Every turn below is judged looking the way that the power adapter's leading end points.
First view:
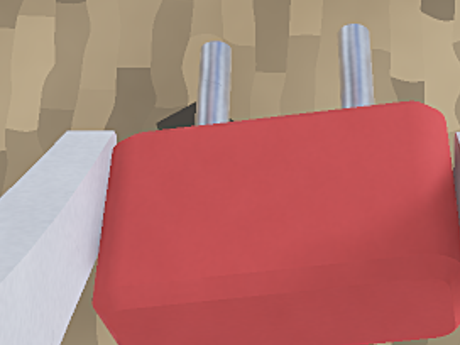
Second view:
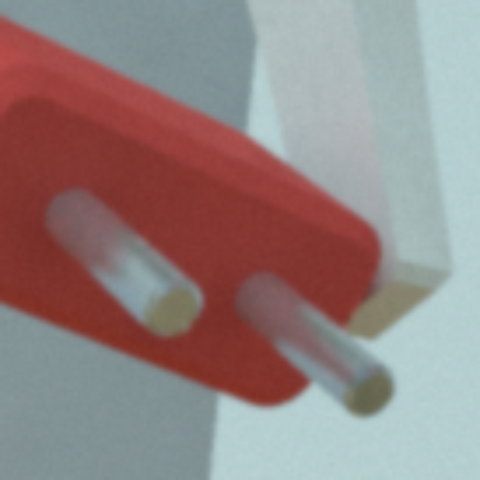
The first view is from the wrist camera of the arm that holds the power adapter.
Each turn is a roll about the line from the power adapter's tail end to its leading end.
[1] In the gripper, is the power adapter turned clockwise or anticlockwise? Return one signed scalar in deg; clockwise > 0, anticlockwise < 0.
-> -9
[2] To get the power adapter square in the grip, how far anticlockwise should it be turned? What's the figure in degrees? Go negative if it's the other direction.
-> -9
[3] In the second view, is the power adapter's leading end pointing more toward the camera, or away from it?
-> toward
